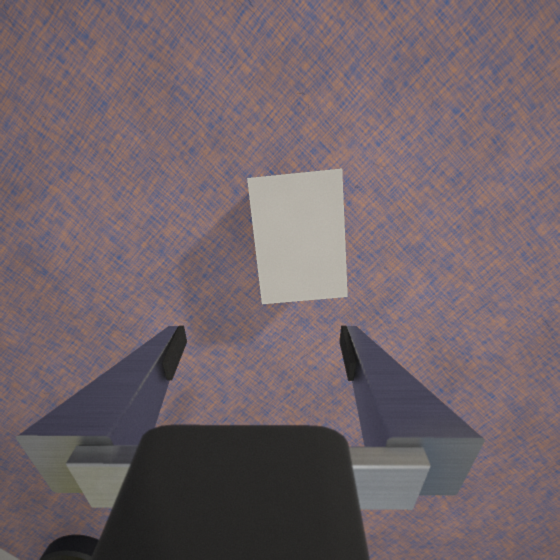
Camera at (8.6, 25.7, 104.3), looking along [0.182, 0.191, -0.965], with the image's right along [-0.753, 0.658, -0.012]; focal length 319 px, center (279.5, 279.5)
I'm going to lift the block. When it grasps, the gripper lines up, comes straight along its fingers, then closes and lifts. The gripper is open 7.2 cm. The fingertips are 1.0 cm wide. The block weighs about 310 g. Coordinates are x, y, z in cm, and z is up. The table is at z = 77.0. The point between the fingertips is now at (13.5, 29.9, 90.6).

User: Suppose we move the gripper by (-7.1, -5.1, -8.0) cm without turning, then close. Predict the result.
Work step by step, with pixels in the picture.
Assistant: Open fingertips: (244, 158) and (357, 157)
Their height above the table: 5.6 cm
Way in: clear.
The fingers overlap it by 3.0 cm from their tips.
Width at the pads: 5.1 cm
Once gripped, the pads press on it head-on.
Weight: about 310 g
Center of mass: (297, 232)
The pads can hold that.
Answer: It's held firmly, and lifts cleanly.
